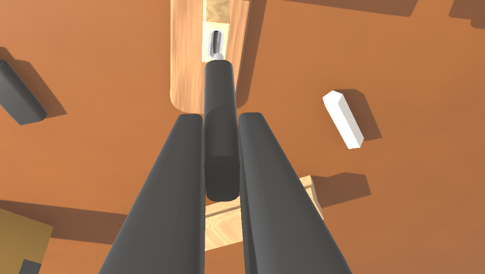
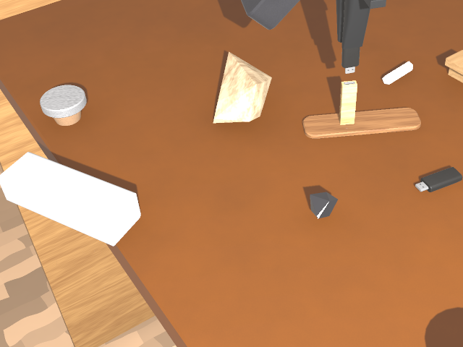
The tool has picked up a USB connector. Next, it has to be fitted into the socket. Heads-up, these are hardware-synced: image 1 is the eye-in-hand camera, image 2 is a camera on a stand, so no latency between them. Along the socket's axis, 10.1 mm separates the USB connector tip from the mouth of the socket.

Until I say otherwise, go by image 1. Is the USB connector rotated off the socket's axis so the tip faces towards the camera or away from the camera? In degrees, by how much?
1° away
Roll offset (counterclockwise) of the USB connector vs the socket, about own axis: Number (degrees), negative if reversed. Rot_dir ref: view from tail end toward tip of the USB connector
7
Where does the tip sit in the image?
(218,66)
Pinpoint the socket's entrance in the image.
(215,44)
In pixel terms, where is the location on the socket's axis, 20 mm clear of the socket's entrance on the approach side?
(216,91)
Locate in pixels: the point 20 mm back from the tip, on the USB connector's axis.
(220,119)
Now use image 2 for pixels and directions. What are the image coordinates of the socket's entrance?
(349,83)
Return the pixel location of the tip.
(349,72)
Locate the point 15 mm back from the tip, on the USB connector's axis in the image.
(350,56)
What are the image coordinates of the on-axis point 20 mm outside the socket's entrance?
(350,62)
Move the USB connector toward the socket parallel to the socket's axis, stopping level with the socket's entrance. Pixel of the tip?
(349,82)
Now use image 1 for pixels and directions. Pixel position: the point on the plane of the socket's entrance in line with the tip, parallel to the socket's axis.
(218,44)
